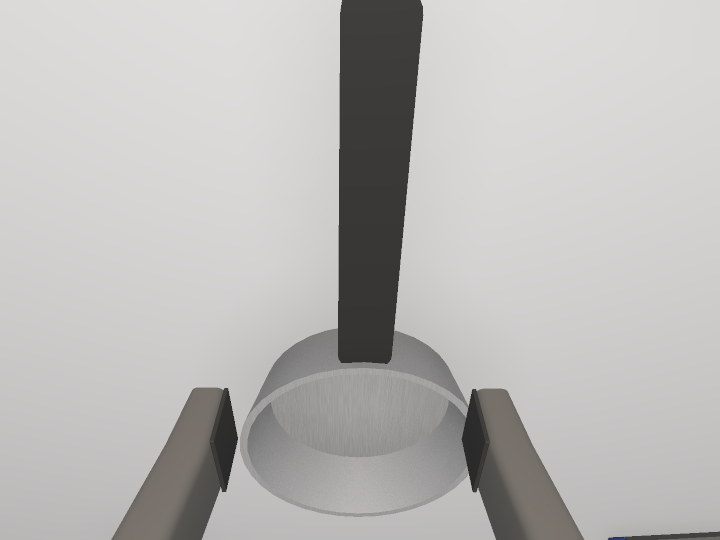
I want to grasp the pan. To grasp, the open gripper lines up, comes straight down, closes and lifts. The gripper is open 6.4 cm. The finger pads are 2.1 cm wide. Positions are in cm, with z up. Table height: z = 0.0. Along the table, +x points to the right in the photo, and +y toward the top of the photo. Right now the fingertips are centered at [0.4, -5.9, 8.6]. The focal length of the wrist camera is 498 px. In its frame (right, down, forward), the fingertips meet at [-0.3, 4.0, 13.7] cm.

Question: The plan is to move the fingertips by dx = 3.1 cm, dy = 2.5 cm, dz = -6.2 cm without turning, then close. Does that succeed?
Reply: No
